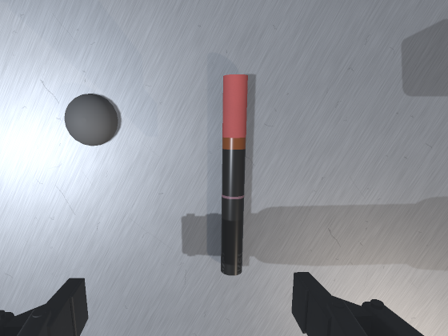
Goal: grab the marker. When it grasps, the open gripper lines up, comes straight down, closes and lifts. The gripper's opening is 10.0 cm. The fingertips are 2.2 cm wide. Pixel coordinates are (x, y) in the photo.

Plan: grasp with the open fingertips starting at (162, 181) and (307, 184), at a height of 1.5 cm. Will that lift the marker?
No
